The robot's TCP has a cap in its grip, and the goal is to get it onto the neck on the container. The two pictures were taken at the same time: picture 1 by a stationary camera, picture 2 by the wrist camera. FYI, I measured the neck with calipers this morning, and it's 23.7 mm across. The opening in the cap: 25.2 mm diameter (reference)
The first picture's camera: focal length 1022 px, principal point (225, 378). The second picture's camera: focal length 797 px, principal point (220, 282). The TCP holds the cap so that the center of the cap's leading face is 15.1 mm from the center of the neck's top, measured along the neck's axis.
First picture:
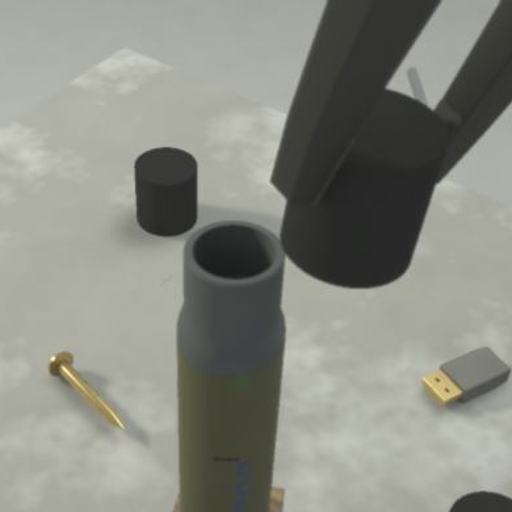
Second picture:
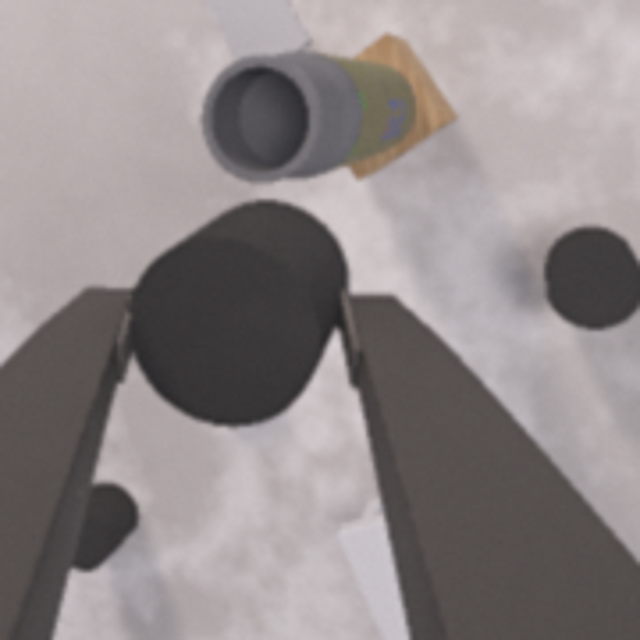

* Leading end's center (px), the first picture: (345, 244)
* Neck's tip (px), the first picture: (234, 251)
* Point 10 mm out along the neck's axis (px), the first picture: (235, 216)
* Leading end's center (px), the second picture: (269, 279)
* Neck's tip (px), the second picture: (259, 120)
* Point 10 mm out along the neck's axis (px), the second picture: (240, 122)
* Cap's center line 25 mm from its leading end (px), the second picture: (228, 325)
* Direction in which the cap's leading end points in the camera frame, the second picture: [0.29, -0.27, 0.92]
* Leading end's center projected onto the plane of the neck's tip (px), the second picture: (294, 262)
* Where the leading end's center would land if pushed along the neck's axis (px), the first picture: (338, 297)
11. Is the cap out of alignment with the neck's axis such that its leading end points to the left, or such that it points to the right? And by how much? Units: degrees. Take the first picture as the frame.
Left, 5°
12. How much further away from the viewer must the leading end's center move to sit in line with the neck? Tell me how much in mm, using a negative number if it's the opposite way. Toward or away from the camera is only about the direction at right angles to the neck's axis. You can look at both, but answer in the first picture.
13
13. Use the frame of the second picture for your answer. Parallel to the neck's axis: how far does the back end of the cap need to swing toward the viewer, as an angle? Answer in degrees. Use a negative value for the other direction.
-3
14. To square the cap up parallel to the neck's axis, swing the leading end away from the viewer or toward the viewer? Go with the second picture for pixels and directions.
Toward
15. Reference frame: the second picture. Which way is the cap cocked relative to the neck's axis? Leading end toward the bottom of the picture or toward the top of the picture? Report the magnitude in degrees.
Up, 4°
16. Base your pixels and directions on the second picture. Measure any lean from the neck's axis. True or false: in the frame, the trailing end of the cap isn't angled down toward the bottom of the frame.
False
